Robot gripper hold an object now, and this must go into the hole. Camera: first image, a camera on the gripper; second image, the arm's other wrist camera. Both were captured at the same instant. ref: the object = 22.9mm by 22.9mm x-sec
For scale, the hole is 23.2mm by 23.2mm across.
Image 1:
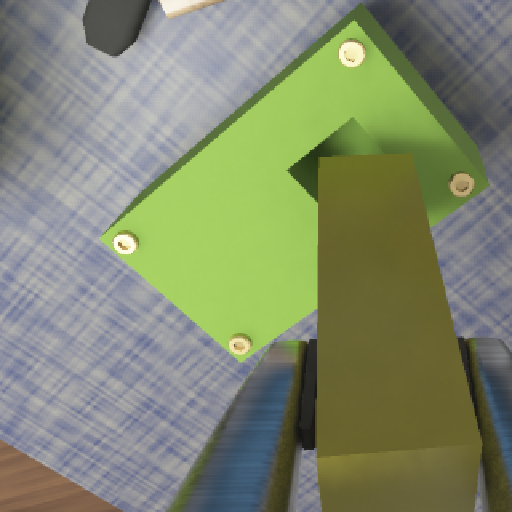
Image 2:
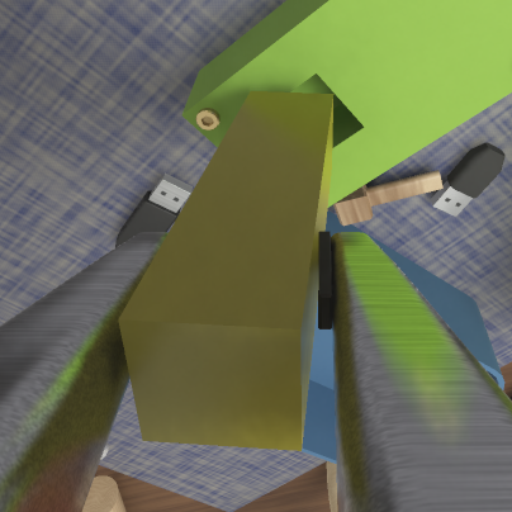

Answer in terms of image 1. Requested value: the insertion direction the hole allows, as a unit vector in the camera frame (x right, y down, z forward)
[0.00, -0.43, 0.90]

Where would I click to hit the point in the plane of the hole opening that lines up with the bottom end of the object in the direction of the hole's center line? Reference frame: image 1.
(368, 182)

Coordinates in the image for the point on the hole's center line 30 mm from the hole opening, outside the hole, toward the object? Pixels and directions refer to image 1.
(338, 228)

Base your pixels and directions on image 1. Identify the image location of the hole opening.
(348, 176)

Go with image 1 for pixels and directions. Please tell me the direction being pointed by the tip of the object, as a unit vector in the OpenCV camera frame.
[-0.10, -0.55, 0.83]

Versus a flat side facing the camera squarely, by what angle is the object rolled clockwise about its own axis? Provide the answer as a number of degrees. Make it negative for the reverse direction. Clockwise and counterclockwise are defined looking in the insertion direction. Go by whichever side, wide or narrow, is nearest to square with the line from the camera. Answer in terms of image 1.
4

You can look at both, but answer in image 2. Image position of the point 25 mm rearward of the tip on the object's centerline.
(279, 173)

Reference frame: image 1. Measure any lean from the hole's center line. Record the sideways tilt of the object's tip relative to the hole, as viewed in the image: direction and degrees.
Left, 7°

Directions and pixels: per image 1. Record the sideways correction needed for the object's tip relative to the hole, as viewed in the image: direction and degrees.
Right, 7°

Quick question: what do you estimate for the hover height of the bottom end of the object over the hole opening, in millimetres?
7.4

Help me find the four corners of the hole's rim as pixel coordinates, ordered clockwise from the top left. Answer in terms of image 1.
(286, 170), (353, 116), (410, 182), (344, 231)

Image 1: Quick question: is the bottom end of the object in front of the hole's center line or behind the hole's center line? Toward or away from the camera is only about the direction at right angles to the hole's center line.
behind

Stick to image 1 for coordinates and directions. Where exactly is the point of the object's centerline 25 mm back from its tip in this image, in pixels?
(373, 253)

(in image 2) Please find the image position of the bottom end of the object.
(292, 130)

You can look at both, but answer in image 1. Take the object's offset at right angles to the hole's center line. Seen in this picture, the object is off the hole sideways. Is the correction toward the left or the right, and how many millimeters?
Toward the left, 5.4 mm

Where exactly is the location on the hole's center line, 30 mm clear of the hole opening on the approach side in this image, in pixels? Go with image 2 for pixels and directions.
(311, 185)

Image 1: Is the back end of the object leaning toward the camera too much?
No

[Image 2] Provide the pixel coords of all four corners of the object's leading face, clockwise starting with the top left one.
(250, 90), (333, 93), (331, 167), (254, 164)

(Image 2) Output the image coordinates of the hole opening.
(310, 122)

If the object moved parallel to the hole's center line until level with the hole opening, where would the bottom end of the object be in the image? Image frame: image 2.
(292, 117)

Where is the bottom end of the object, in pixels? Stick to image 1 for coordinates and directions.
(366, 194)
